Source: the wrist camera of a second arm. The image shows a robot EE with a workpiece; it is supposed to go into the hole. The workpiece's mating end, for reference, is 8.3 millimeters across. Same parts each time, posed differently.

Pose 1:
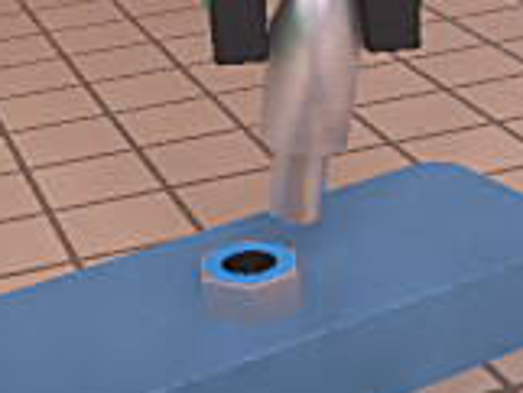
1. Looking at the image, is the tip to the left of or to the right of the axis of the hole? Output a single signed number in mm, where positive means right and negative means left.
7.3
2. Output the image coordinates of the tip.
(293, 216)

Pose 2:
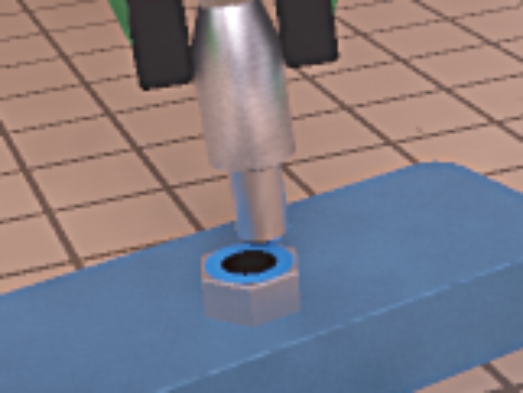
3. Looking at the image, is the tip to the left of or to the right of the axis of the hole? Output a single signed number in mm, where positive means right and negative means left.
2.7
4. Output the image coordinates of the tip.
(264, 237)

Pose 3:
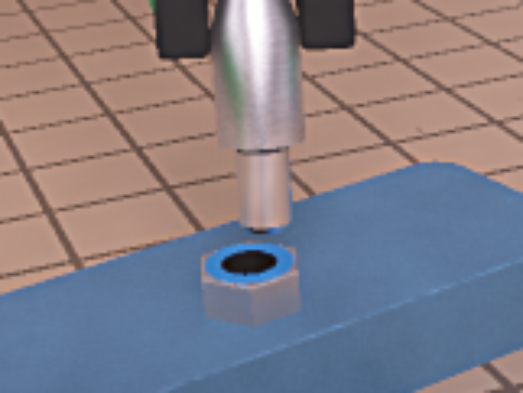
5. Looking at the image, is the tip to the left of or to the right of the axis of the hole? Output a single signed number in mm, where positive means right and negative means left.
3.1
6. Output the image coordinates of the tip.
(266, 228)

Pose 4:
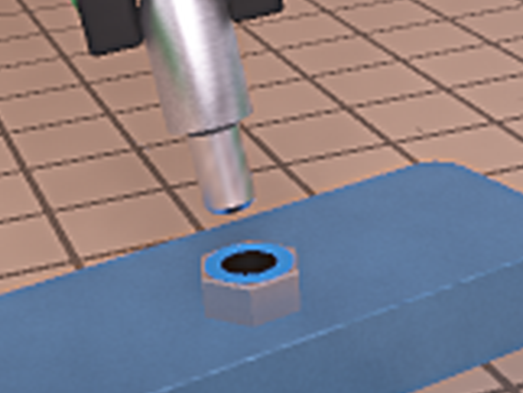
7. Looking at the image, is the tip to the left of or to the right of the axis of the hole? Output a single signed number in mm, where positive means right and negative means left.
-1.9
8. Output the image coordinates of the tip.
(232, 208)

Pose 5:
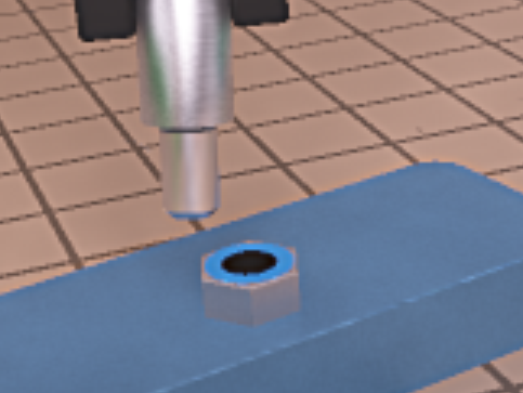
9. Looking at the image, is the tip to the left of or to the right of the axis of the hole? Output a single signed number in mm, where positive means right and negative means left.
-8.0
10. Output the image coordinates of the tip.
(191, 214)

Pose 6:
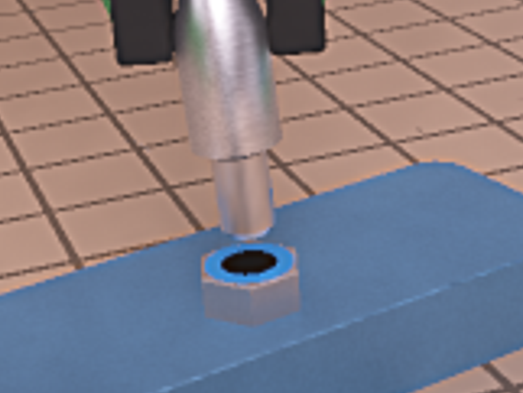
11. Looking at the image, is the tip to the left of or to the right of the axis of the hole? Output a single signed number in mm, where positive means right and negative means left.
0.4
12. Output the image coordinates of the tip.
(249, 231)
